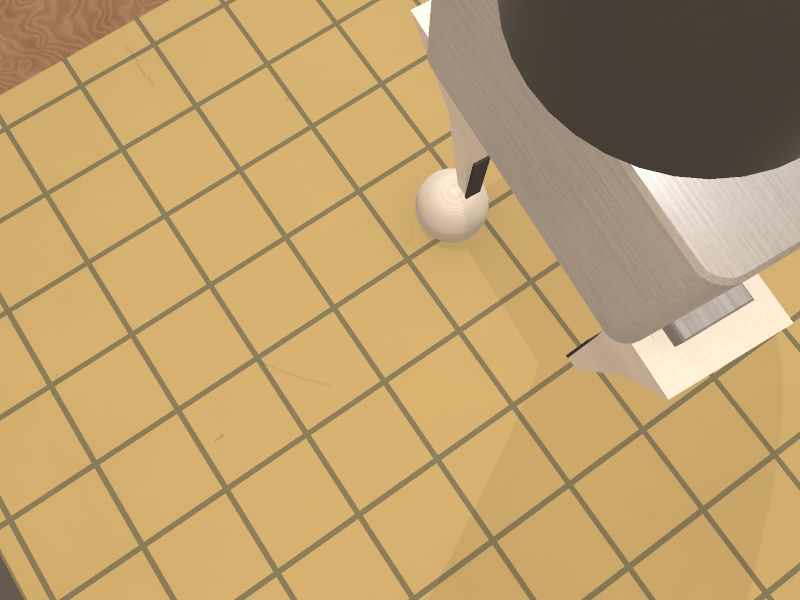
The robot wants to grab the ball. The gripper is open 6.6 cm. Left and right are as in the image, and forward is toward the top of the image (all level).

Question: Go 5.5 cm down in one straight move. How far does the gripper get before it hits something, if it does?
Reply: About 3.3 cm
